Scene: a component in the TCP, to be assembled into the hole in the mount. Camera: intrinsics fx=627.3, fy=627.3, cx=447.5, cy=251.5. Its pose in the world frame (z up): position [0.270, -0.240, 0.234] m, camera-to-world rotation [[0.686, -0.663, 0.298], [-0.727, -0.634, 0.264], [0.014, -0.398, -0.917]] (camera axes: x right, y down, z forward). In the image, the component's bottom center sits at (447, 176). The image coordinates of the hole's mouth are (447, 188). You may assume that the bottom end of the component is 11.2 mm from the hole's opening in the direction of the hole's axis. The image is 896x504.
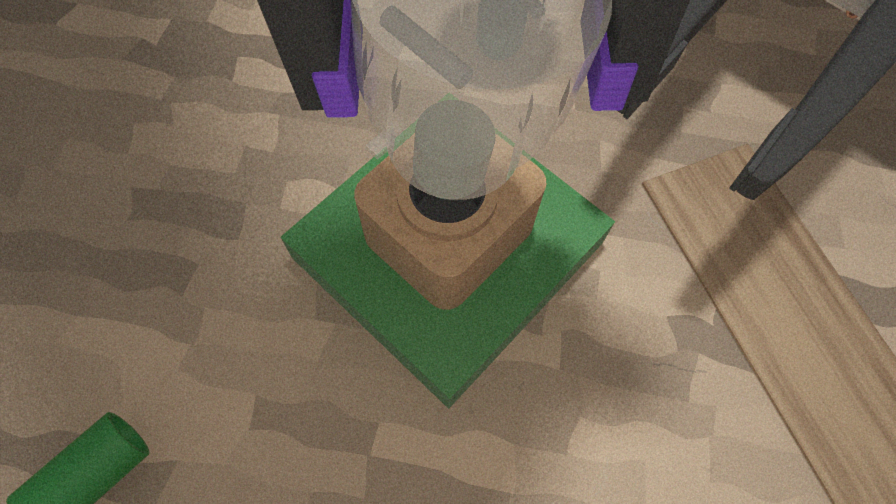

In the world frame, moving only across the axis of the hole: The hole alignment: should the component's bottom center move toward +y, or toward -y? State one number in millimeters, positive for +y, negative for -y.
1
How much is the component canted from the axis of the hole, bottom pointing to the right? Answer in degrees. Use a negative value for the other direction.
-4
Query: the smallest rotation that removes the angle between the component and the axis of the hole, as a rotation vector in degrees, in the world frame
[-3, -3, 0]
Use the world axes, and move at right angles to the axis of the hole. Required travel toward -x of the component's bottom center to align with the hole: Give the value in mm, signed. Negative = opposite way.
-1
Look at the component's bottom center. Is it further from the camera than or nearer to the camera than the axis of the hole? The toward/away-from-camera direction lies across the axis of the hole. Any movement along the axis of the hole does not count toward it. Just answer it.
Nearer
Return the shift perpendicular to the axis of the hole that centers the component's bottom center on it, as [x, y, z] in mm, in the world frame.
[1.4, 1.3, 0.0]
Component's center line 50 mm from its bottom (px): (467, 65)
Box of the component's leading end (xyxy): [421, 153, 474, 199]
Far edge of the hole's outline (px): (448, 158)
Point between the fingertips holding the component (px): (472, 67)
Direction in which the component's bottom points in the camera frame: [-0.09, 0.40, 0.91]
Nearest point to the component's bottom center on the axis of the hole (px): (448, 170)
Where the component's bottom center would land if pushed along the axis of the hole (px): (447, 194)
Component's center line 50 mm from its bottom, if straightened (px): (450, 64)
